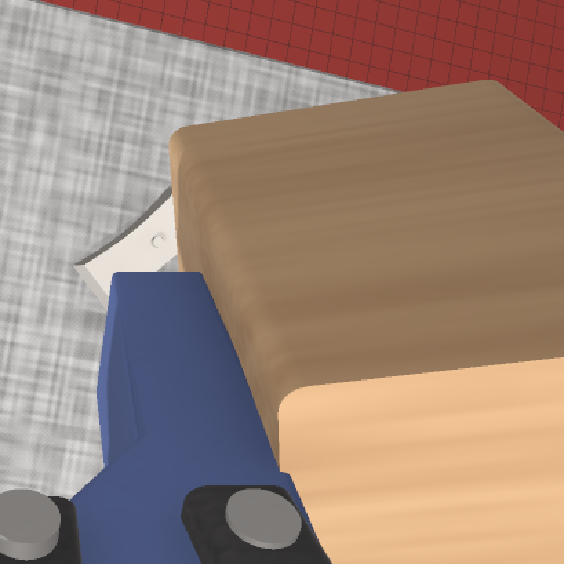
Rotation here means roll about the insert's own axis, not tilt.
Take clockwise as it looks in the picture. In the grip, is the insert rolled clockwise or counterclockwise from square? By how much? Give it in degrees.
Counterclockwise, 11°

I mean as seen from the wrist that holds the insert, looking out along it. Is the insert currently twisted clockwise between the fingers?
No

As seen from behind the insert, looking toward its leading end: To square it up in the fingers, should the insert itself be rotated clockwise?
Yes

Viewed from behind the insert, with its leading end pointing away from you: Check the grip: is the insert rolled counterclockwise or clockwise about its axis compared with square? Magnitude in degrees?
Counterclockwise, 11°
